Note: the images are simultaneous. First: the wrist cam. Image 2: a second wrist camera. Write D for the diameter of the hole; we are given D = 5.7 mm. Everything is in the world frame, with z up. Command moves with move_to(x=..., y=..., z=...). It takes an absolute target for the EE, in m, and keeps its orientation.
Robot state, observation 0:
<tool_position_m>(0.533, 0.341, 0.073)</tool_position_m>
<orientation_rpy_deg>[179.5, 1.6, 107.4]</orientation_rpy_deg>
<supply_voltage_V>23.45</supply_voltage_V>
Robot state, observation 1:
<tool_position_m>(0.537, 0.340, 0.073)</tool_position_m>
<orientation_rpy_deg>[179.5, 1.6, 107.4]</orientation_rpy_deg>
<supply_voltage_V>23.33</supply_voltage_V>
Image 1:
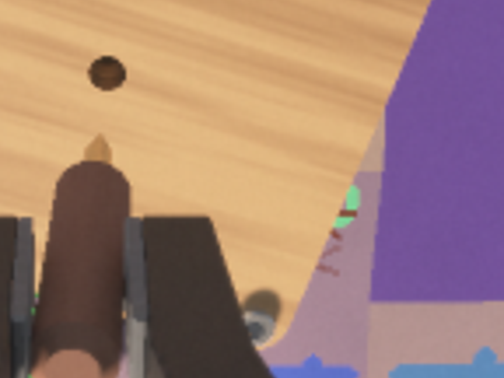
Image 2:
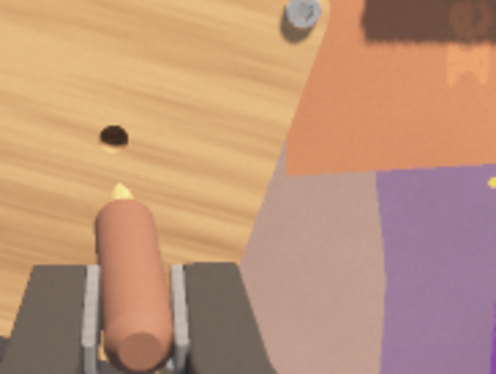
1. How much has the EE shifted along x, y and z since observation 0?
(0.004, -0.001, 0.000)
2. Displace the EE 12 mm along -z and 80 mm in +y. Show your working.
Now at (0.537, 0.340, 0.073)
Move by (0.000, 0.080, -0.012)
x: 0.537 + 0.000 = 0.537
y: 0.340 + 0.080 = 0.420
z: 0.073 - 0.012 = 0.061
Answer: move_to(x=0.537, y=0.420, z=0.061)
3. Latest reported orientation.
[179.5, 1.6, 107.4]
